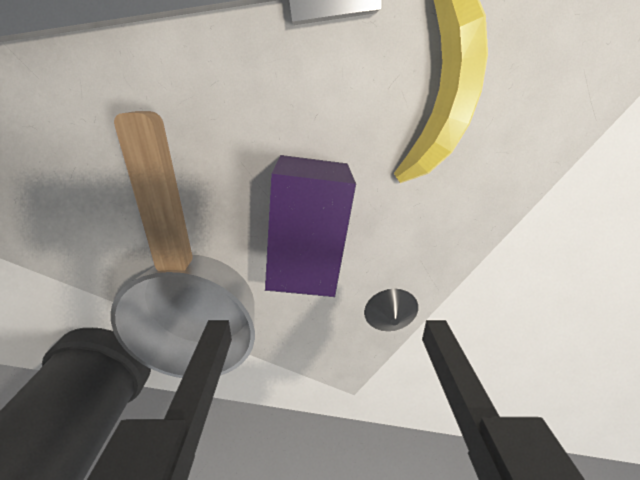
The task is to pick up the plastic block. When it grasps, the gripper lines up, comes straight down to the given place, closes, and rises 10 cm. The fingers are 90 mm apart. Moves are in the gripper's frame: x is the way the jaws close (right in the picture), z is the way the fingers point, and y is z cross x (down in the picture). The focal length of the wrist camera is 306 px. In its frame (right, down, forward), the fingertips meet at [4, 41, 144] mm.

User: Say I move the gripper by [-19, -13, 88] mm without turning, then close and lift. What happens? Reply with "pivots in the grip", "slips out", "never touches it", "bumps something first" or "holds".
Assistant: holds
